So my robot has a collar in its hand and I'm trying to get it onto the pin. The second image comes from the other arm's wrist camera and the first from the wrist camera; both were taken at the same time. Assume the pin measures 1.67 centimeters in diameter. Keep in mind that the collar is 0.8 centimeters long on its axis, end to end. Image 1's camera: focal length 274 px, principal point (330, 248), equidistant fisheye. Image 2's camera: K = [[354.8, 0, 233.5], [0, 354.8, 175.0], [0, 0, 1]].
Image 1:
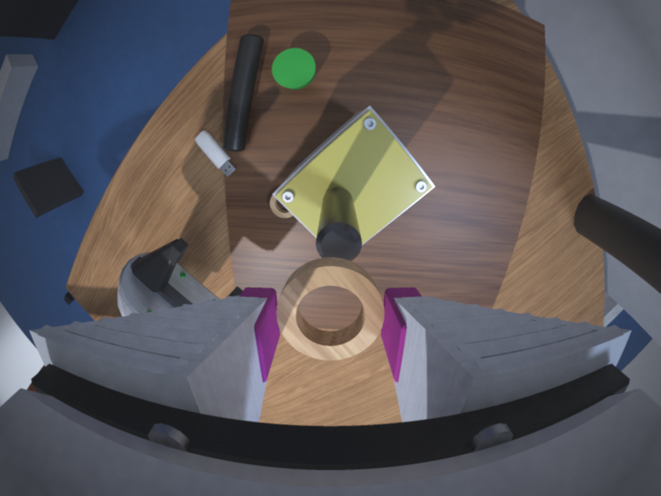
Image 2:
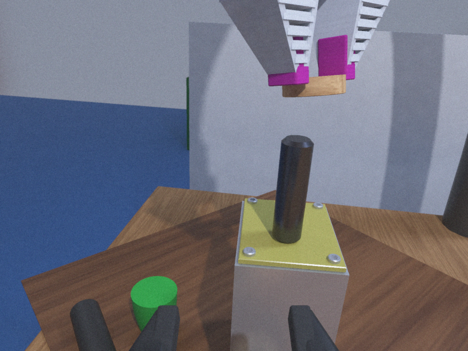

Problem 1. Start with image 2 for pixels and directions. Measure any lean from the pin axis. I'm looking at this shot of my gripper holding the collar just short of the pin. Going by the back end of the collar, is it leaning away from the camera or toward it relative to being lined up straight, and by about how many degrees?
Away from the camera, 7°

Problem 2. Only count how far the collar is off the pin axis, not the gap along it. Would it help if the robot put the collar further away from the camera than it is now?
Yes

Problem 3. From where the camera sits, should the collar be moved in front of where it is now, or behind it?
behind

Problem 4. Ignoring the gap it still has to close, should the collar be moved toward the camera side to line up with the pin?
No

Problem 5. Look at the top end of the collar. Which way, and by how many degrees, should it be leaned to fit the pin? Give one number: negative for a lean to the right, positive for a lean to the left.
-8°

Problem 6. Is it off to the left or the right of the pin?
right

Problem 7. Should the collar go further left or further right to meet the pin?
left
